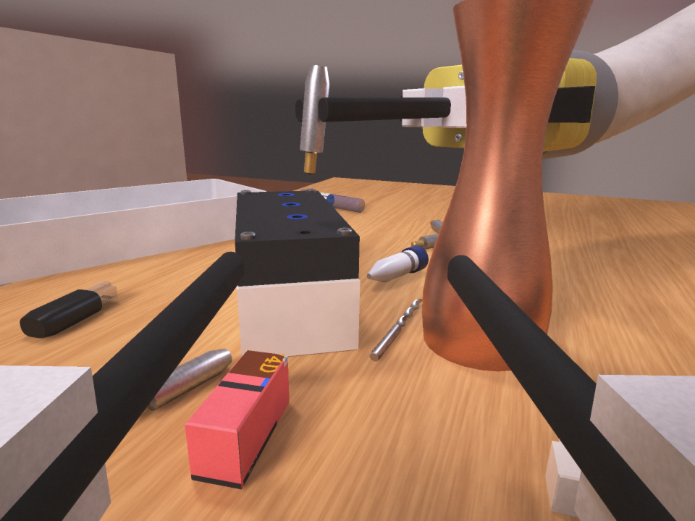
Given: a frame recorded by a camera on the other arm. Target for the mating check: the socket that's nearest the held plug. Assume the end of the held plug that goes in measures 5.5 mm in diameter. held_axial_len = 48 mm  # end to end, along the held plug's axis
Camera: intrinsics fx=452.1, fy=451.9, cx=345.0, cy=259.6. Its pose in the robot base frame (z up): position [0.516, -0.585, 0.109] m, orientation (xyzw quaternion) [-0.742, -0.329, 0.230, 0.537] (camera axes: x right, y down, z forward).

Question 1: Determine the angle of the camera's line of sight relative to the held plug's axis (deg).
81 degrees
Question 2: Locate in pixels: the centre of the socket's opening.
(297, 216)
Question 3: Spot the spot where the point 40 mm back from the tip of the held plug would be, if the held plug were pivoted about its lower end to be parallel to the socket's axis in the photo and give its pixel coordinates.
(308, 85)
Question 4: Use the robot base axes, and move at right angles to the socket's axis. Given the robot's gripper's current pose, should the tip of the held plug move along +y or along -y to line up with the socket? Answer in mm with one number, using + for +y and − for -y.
-2
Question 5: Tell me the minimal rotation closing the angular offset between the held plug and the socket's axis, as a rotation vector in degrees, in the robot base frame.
[4, -5, 0]
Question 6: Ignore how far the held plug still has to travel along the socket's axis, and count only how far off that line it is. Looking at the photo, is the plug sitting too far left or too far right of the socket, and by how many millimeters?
Too far right, 6 mm
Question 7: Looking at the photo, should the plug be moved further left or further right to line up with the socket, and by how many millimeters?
Further left, 6 mm
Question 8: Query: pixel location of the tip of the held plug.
(309, 173)
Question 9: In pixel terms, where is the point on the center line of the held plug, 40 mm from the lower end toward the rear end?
(317, 86)
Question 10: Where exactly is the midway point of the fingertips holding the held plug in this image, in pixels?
(310, 110)
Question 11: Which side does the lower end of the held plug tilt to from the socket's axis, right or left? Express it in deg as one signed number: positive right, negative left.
-6
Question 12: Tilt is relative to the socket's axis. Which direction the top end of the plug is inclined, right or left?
It is inclined to the right.
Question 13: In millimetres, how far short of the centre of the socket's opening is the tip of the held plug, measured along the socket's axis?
23 mm
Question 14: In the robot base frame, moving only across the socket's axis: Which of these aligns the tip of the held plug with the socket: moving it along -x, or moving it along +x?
-x
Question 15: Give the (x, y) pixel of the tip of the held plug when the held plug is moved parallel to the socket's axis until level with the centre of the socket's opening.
(309, 219)
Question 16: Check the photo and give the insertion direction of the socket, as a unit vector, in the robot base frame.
[0.00, 0.00, -1.00]
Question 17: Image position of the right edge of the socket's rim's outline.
(302, 216)
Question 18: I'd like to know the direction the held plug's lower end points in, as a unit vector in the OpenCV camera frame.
[-0.12, 0.94, 0.33]
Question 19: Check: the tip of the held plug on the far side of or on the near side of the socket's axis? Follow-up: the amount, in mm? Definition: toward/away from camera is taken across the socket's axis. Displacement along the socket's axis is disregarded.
Unclear from this view: somewhere between 11 mm to the near side and 1 mm to the near side. A closer look or another angle would help.
